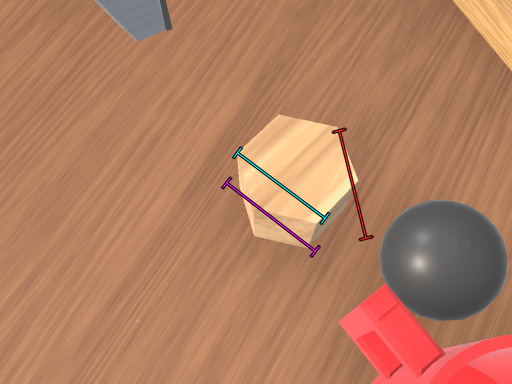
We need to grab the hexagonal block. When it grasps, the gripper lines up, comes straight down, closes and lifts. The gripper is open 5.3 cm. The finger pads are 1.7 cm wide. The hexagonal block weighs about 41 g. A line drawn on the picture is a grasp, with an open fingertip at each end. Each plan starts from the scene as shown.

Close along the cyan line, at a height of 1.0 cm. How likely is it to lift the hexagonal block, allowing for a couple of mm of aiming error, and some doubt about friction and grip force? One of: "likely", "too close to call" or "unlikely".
unlikely

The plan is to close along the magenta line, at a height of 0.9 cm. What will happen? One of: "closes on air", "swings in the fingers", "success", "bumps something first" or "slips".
success

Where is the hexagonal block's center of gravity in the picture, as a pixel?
(293, 184)
